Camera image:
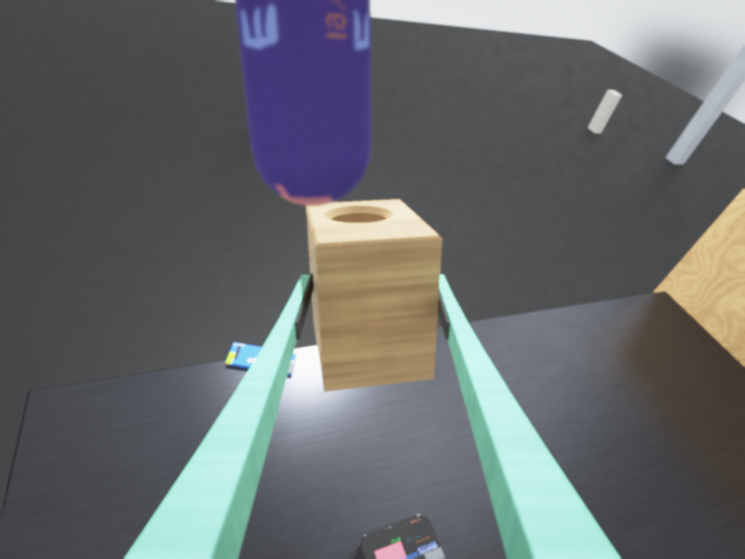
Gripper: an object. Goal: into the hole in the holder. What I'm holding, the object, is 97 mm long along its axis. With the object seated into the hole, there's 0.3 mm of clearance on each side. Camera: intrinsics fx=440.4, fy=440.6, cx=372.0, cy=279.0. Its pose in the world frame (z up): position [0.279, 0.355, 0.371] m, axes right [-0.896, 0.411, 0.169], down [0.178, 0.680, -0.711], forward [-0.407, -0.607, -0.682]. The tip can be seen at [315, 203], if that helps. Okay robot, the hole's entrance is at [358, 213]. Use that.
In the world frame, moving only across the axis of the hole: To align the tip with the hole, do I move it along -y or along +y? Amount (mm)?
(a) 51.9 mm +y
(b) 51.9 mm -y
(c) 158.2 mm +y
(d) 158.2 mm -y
b
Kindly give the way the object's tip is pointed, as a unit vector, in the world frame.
[0.00, 0.39, -0.92]
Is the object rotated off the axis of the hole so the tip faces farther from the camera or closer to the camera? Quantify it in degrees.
0°
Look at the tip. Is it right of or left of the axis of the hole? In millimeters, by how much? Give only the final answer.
8.4 mm left
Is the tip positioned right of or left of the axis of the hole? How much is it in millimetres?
8.4 mm left
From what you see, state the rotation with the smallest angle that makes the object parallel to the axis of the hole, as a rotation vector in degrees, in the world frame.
[0, 0, 0]
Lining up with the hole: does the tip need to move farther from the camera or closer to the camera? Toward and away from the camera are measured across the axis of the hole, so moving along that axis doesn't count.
Farther
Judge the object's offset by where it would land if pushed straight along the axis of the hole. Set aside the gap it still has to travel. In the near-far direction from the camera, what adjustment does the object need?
Move it farther from the camera.
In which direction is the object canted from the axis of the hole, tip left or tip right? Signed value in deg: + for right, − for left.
0
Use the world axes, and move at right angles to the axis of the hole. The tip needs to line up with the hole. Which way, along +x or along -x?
-x
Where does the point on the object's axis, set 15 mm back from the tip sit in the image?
[308, 89]
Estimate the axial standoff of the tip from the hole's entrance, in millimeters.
18.5
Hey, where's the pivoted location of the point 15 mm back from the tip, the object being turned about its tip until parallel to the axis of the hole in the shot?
[308, 89]
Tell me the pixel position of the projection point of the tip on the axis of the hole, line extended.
[357, 149]
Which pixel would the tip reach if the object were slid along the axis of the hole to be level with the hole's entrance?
[321, 317]
